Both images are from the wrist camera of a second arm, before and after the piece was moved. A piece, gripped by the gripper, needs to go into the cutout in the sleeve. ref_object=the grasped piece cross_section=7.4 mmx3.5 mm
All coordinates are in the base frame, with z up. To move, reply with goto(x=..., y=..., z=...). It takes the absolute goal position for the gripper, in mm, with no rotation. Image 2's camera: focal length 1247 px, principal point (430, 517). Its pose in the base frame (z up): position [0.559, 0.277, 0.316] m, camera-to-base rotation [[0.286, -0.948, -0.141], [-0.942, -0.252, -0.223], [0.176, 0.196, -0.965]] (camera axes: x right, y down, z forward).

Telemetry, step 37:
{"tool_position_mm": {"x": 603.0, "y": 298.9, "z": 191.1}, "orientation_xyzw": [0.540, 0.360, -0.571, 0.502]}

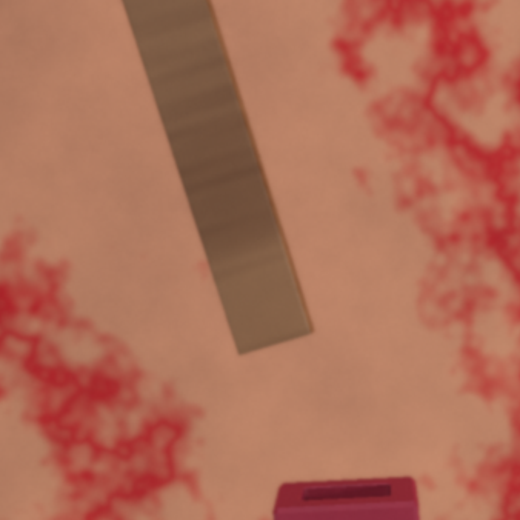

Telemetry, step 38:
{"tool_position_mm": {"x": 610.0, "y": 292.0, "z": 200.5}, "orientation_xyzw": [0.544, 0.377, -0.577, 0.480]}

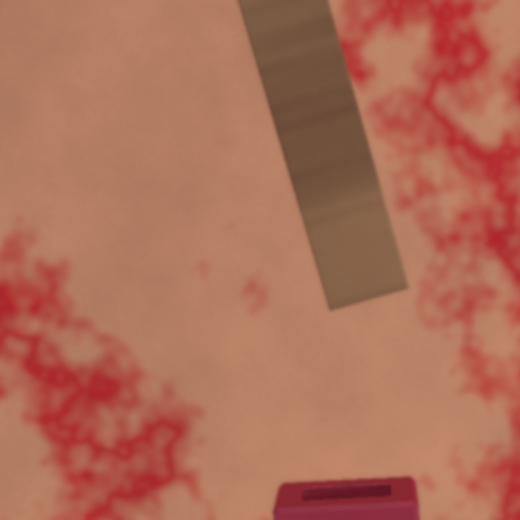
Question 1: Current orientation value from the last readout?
[0.544, 0.377, -0.577, 0.480]
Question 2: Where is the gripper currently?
{"x": 610.0, "y": 292.0, "z": 200.5}
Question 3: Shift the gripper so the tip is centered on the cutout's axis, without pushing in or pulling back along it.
goto(x=608.2, y=295.4, z=206.3)
